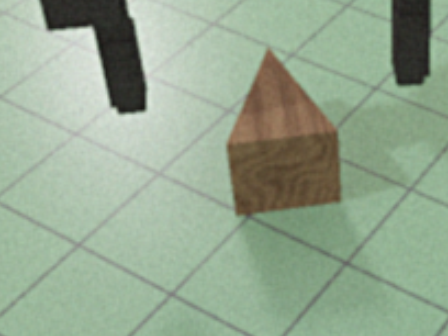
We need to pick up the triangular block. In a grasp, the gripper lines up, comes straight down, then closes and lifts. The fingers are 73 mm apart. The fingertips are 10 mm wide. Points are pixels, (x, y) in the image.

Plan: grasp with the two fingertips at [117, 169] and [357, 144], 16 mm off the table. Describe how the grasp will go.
It's held firmly, and lifts cleanly.
